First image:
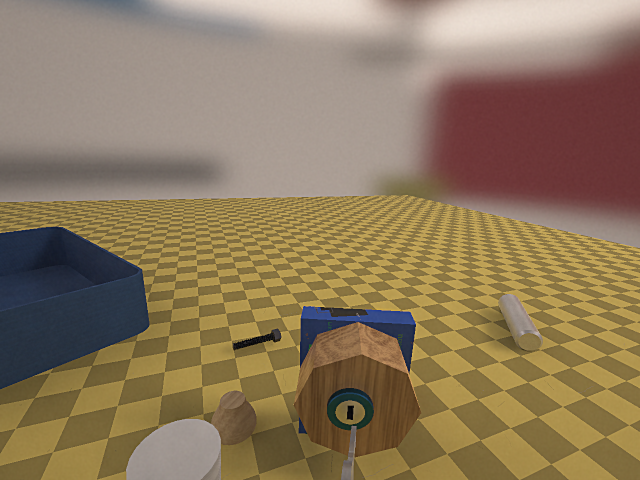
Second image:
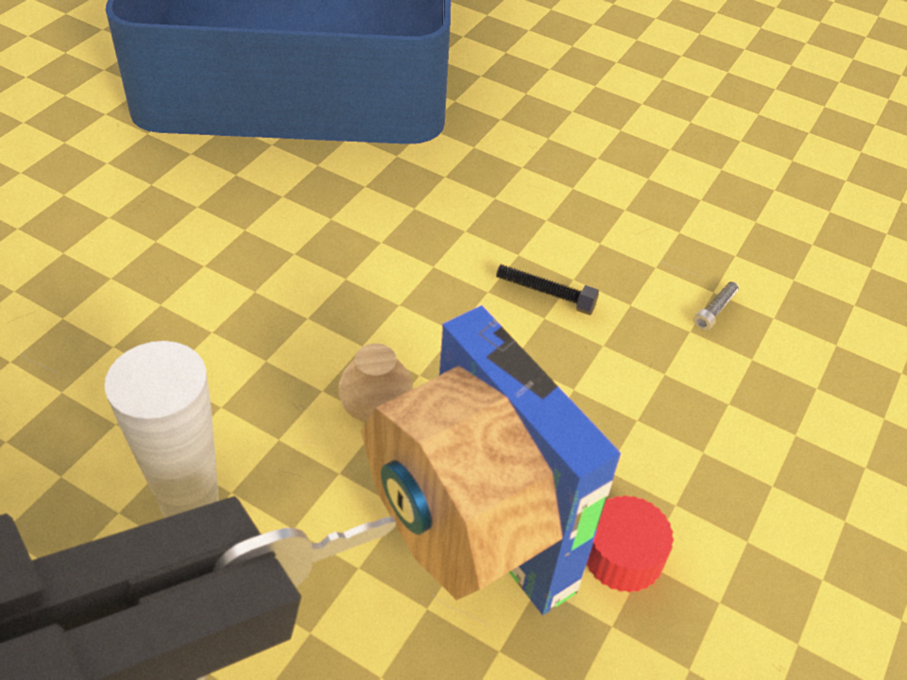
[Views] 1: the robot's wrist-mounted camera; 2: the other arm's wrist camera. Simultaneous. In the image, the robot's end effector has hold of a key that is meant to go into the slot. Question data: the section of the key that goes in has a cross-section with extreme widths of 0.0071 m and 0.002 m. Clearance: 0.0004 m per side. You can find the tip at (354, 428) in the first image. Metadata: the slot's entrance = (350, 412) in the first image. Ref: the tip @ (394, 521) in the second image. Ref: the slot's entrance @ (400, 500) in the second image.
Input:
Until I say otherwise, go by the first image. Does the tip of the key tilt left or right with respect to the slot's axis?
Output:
Right
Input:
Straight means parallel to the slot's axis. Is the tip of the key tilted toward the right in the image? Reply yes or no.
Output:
yes
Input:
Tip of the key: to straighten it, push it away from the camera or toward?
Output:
Toward
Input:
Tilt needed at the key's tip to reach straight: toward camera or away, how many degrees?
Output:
Toward, 6°
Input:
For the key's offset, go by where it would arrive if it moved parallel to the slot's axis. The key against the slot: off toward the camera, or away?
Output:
away
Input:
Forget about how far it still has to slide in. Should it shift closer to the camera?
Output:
Yes
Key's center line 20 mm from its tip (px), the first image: (350, 467)
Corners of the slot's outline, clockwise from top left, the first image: (347, 405), (353, 405), (352, 419), (346, 419)
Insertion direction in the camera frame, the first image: [0.04, -0.28, 0.96]
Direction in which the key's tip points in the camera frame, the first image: [0.16, -0.19, 0.97]
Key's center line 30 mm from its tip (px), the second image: (288, 560)
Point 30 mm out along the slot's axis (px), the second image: (301, 555)
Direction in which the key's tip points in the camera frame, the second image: [0.88, -0.25, 0.41]
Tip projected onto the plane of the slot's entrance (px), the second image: (403, 515)
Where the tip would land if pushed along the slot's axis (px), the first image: (353, 422)
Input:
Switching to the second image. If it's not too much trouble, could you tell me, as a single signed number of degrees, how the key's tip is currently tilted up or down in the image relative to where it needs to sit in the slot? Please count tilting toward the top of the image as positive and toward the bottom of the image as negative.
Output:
-9°
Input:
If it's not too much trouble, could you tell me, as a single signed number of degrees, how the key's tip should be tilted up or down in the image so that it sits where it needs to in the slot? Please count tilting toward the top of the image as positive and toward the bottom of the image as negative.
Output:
+9°
